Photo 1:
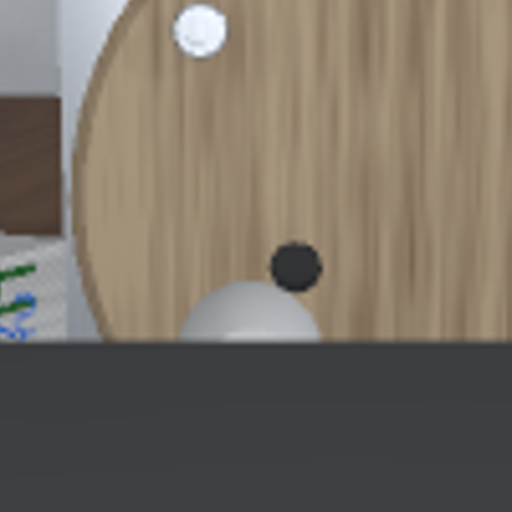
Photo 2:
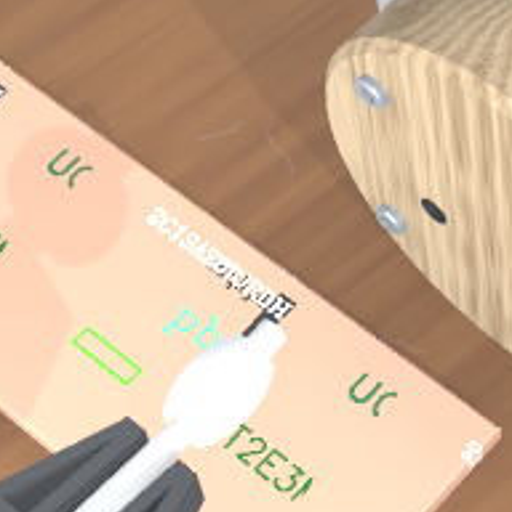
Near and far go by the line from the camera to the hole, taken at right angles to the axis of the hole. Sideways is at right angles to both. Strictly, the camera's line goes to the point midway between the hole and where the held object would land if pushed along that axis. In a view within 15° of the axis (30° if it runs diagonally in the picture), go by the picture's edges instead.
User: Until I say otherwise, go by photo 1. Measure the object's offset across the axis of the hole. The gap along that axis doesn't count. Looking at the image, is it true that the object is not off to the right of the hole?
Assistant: Yes

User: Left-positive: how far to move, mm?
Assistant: -4.0 mm
